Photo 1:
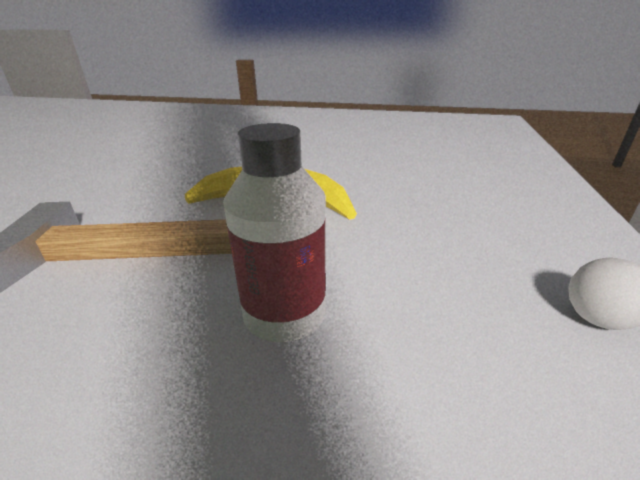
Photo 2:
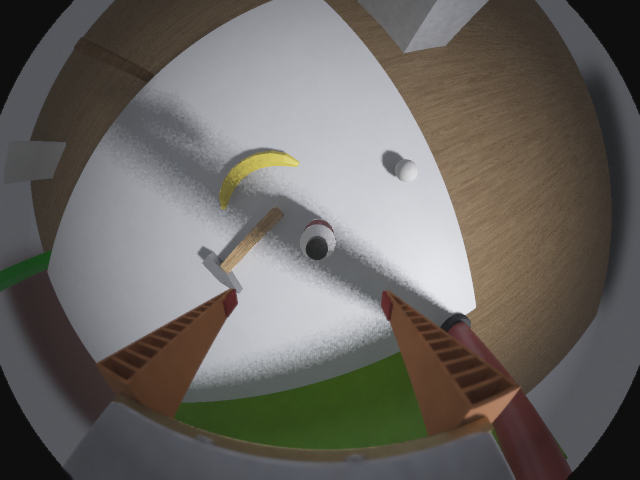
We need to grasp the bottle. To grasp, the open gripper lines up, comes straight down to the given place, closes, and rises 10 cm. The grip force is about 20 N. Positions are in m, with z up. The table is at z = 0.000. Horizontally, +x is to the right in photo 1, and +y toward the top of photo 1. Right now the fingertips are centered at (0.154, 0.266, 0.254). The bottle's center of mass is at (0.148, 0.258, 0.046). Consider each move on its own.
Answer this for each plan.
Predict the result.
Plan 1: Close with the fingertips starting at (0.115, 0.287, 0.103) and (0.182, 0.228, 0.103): It's held firmly, and lifts cleanly.
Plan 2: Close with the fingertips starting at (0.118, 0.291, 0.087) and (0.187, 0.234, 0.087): It's held firmly, and lifts cleanly.
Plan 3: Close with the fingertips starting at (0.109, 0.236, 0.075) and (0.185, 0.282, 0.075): It's held firmly, and lifts cleanly.
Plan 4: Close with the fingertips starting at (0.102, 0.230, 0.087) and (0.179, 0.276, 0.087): It's held firmly, and lifts cleanly.
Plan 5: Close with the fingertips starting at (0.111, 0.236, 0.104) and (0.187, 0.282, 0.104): It's held firmly, and lifts cleanly.
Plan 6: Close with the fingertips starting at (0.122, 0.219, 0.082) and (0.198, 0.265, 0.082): It slips out as the fingers close.
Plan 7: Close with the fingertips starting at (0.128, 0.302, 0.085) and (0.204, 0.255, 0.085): The fingers miss it, and close on air.
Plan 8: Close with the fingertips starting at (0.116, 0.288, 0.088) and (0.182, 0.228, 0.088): It's held firmly, and lifts cleanly.
